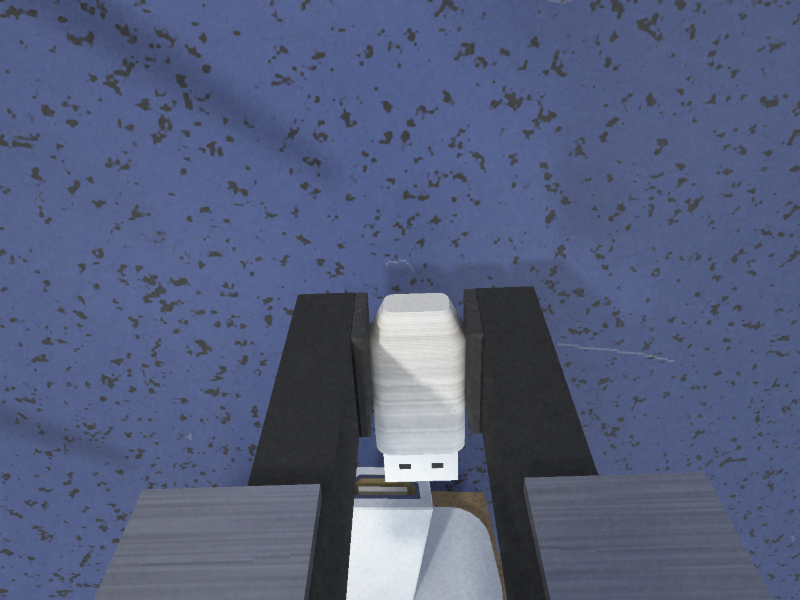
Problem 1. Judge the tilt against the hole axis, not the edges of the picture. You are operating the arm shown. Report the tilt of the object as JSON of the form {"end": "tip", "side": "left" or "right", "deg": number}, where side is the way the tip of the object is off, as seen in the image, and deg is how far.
{"end": "tip", "side": "right", "deg": 9.1}

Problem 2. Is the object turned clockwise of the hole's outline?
Yes.

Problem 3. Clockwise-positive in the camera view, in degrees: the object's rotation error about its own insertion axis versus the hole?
5.4°

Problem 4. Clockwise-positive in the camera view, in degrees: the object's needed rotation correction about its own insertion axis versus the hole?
-5.4°

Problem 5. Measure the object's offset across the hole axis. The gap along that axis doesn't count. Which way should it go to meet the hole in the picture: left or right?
Left

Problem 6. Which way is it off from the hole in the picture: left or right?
Right

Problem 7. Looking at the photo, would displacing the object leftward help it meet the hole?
Yes

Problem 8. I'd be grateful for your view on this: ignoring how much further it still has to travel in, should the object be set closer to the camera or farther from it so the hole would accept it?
farther

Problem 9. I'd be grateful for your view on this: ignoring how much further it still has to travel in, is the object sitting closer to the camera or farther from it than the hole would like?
closer
